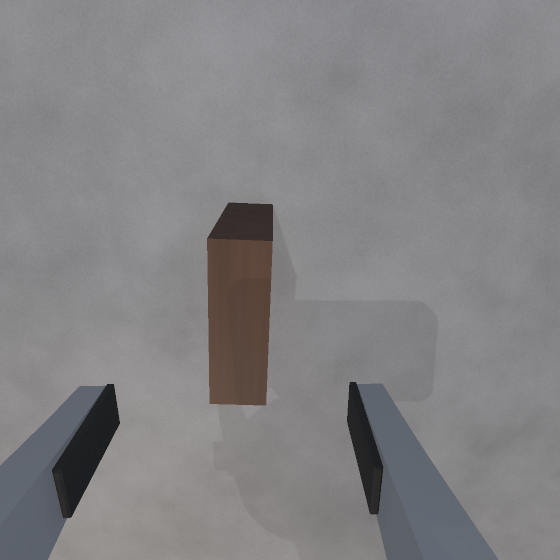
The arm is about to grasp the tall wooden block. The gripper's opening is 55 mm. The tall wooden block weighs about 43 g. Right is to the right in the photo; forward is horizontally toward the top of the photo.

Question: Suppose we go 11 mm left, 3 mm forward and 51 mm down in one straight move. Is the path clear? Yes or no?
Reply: Yes
